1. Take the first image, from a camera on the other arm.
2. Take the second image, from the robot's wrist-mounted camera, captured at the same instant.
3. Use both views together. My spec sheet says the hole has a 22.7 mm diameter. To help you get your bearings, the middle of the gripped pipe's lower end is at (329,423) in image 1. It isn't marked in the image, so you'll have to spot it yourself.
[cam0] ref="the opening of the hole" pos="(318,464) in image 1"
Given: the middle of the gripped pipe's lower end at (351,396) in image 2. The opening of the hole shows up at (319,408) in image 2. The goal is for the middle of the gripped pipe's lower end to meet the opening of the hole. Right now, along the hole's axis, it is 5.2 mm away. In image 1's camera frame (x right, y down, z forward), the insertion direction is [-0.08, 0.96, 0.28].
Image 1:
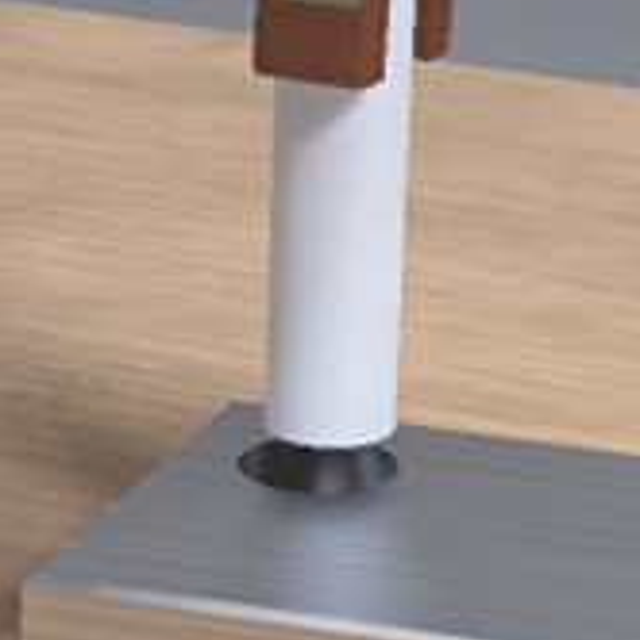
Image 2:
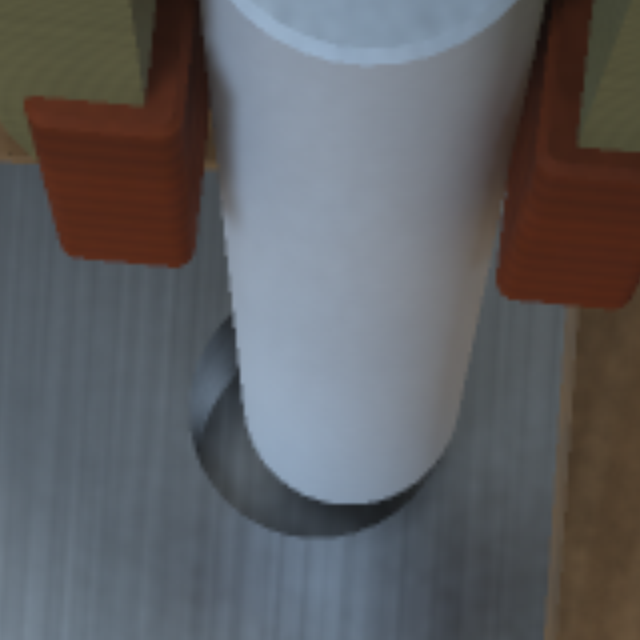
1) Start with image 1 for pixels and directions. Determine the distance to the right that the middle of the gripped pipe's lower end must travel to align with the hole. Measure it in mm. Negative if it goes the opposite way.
-1.3

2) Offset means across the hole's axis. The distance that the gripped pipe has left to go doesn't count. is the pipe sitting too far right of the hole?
yes

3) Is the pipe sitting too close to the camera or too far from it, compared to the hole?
Too far

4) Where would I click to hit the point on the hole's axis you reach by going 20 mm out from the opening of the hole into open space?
(323,329)

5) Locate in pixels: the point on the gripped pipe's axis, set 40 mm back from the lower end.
(340,149)

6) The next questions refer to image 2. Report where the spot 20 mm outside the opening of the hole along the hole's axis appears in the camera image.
(319,329)

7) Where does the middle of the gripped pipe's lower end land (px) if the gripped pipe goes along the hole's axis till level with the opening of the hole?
(350,415)

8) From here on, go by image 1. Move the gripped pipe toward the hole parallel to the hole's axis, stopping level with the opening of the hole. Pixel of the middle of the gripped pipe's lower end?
(328,458)

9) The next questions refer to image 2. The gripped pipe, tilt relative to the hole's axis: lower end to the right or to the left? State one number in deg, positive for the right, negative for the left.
0

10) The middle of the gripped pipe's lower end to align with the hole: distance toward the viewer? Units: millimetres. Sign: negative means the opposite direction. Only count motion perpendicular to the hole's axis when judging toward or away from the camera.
-0.6
